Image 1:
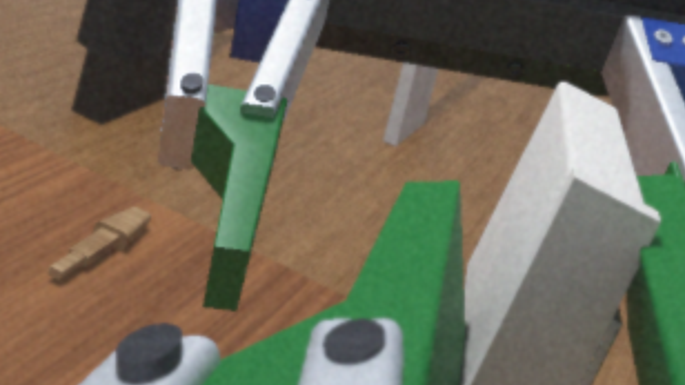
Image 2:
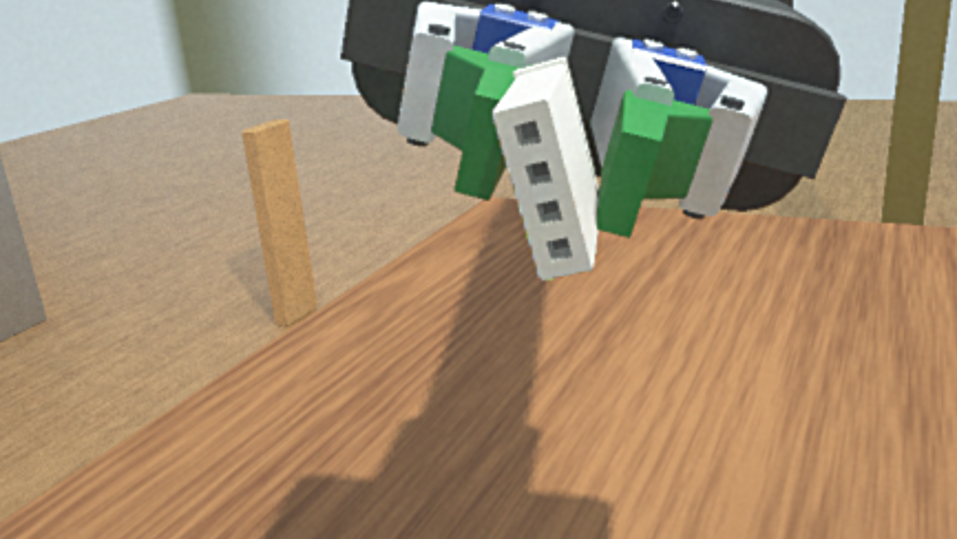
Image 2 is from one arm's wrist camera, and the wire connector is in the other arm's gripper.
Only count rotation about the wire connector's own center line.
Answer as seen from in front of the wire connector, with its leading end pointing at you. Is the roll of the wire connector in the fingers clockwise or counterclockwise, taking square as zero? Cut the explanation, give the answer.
Counterclockwise
